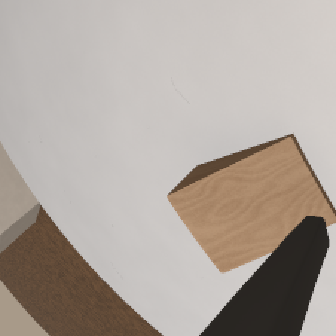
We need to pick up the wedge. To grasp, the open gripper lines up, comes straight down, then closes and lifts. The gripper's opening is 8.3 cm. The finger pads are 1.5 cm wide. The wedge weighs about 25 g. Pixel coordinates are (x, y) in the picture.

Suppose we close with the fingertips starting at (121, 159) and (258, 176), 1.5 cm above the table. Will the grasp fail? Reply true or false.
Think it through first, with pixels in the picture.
Way in: clear.
The fingers overlap it by 1.2 cm from their tips.
They meet a corner or a slope.
That's too steep for friction to hold.
Answer: true
